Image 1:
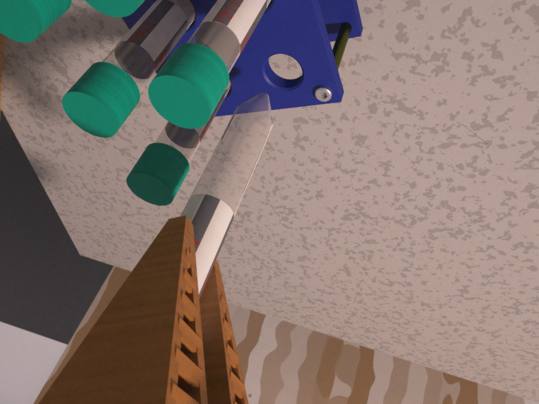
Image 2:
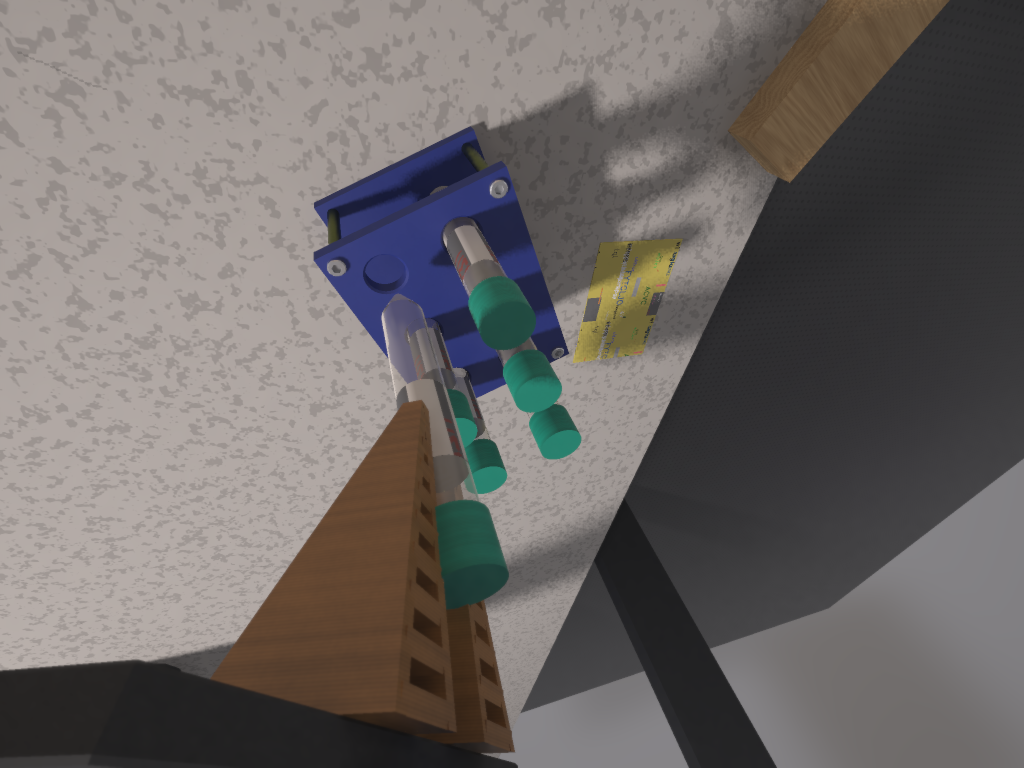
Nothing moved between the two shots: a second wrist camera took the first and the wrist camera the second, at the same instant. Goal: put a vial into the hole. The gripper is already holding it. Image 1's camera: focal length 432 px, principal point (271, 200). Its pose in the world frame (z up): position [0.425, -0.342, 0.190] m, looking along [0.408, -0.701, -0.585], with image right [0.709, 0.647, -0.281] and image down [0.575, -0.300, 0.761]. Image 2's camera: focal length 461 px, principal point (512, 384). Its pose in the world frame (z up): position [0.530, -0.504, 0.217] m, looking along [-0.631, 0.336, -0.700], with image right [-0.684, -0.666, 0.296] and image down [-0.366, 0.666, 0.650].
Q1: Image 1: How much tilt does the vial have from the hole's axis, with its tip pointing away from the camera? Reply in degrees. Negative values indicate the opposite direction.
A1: 0
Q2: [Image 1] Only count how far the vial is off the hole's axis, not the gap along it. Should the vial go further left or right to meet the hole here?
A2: right
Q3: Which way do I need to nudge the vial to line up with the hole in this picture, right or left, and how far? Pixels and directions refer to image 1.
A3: Right, 2.5 mm
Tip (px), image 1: (264, 96)
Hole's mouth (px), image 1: (282, 72)
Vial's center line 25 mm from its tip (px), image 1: (242, 143)
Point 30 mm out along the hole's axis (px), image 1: (259, 124)
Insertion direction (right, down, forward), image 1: [0.28, -0.76, 0.58]
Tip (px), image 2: (398, 298)
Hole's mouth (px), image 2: (386, 274)
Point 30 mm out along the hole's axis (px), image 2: (395, 318)
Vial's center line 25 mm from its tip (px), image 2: (408, 339)
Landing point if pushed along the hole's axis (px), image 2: (393, 275)
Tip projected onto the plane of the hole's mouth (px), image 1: (276, 70)
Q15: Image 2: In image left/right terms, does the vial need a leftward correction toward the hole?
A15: Yes
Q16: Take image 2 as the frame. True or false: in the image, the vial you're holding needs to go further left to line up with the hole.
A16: True
